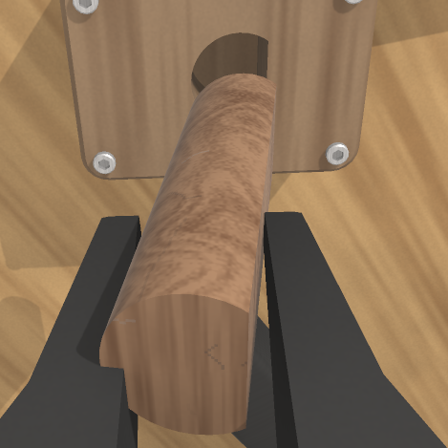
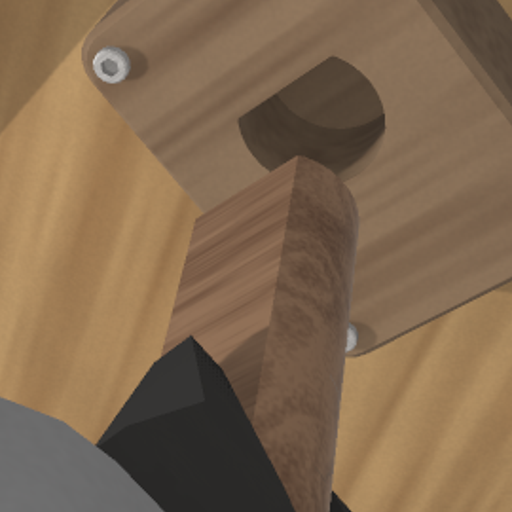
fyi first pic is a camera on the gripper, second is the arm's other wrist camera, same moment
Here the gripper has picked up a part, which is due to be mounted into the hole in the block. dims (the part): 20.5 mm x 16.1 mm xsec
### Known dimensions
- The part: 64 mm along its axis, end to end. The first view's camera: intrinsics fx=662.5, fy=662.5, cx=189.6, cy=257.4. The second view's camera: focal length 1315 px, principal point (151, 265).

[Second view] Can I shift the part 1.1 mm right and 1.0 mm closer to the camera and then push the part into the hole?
No. That move goes the wrong way. Tilt the part's back end 8 degrees left and 5 degrees closer to the camera, pivoting on its tip. Shift the part 1.1 mm left and 1.0 mm closer to the camera. Then slide it straight in.
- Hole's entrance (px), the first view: (239, 81)
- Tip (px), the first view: (242, 127)
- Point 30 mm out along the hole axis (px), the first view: (253, 140)
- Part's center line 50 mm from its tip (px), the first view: (209, 290)
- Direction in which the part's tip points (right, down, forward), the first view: [0.15, -0.56, 0.81]
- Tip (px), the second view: (276, 218)
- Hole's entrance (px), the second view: (310, 120)
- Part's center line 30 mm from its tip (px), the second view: (244, 391)
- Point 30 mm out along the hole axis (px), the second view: (261, 229)
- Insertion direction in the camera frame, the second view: [0.29, -0.53, 0.80]
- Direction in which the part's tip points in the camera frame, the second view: [0.18, -0.65, 0.74]
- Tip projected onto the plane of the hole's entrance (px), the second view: (314, 129)
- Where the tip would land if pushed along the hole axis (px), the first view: (232, 80)
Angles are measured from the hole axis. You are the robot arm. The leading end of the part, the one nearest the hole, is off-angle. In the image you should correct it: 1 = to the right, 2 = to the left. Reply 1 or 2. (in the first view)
2
